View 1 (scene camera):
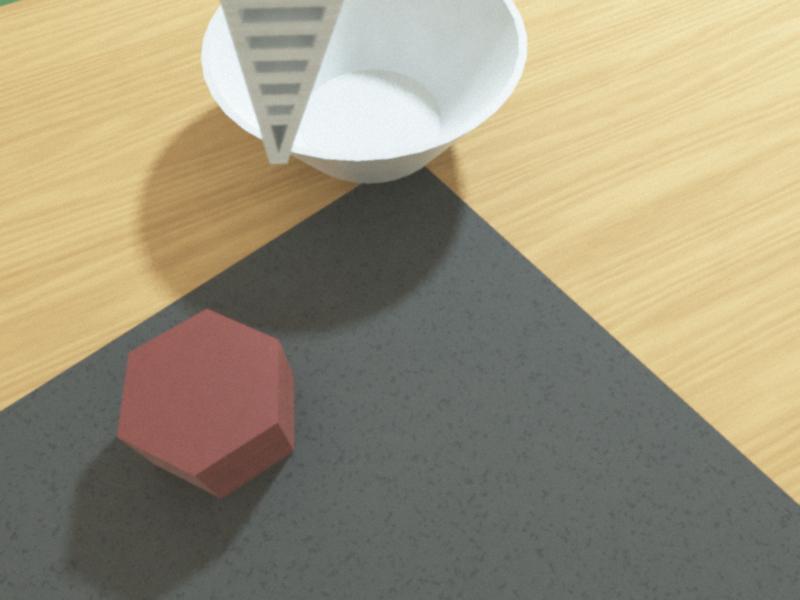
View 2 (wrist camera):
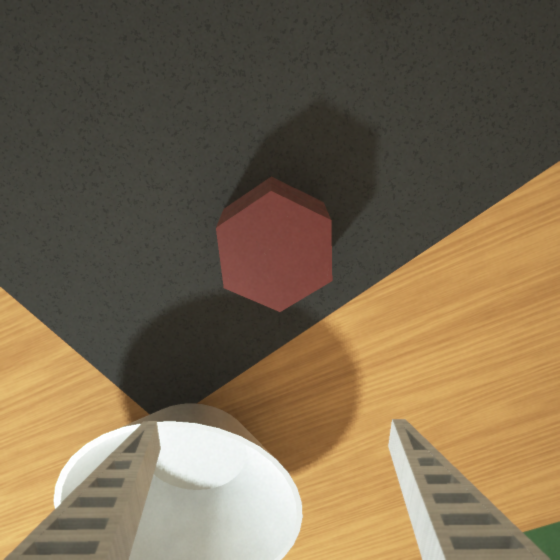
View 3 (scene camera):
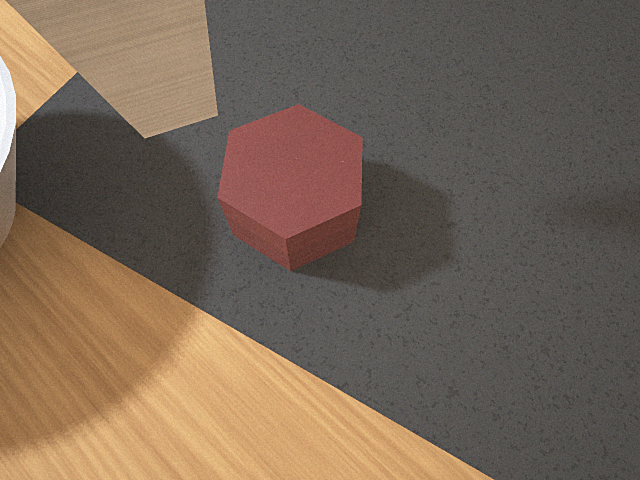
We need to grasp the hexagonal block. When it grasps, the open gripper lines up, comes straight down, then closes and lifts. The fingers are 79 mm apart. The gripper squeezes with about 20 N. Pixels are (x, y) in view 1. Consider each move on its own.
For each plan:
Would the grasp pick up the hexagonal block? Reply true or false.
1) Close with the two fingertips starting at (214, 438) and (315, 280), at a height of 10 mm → false
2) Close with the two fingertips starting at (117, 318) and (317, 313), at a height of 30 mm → false
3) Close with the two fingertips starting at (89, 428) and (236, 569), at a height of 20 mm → false
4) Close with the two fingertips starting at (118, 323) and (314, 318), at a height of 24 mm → false
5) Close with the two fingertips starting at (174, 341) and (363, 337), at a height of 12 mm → false
